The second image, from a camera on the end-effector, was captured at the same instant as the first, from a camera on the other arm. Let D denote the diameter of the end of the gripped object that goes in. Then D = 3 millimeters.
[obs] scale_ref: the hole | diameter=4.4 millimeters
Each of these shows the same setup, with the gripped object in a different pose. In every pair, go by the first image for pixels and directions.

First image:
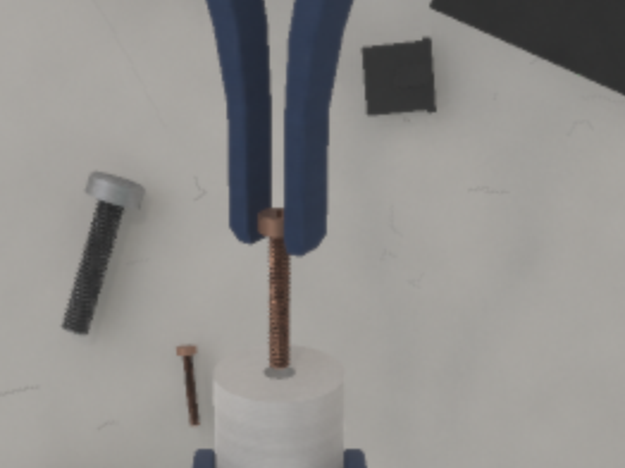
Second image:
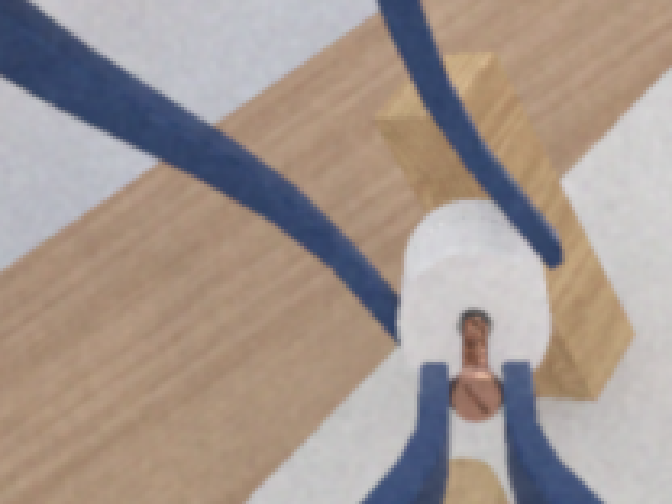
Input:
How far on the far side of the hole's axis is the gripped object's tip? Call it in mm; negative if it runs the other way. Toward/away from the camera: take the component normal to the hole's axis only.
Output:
0.0
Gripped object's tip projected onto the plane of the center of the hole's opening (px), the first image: (279, 372)

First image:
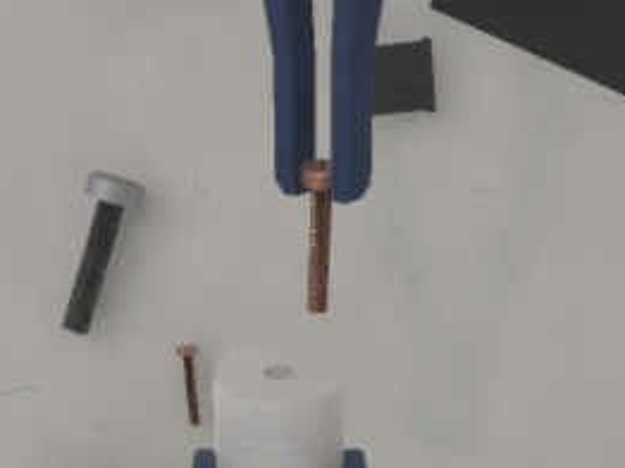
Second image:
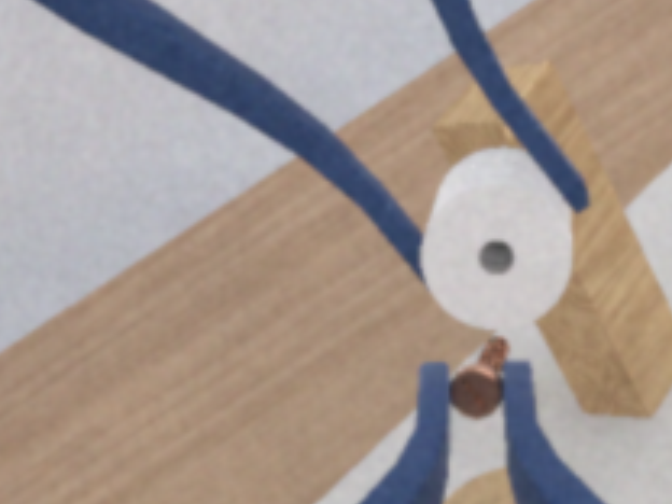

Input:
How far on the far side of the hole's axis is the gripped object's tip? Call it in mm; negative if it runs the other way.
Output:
7.9
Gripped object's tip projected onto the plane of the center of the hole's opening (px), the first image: (316, 348)

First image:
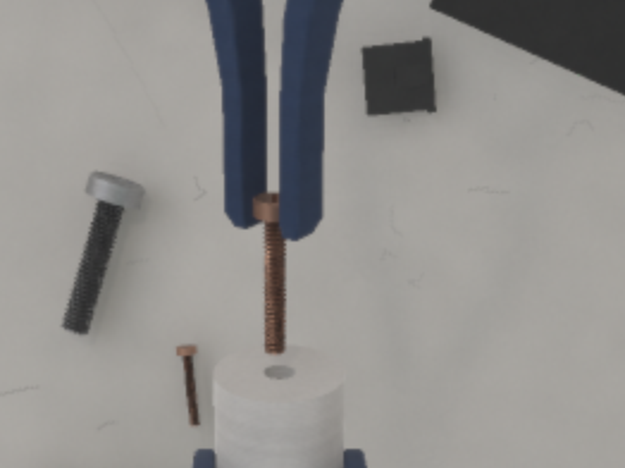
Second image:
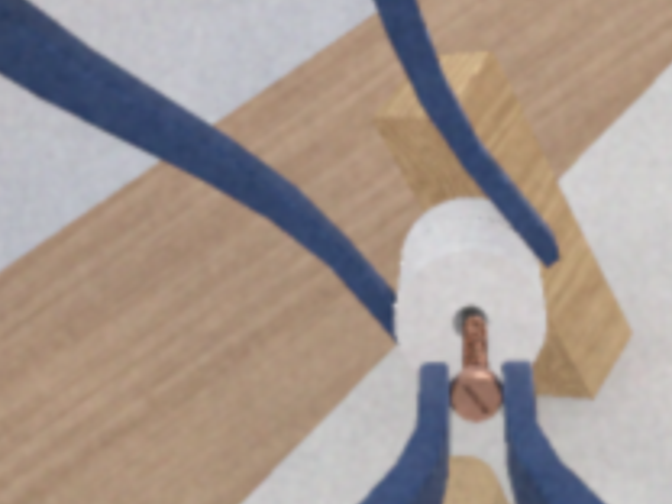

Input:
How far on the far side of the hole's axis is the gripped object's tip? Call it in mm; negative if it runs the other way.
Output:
0.0
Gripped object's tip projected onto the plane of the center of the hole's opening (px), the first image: (275, 372)
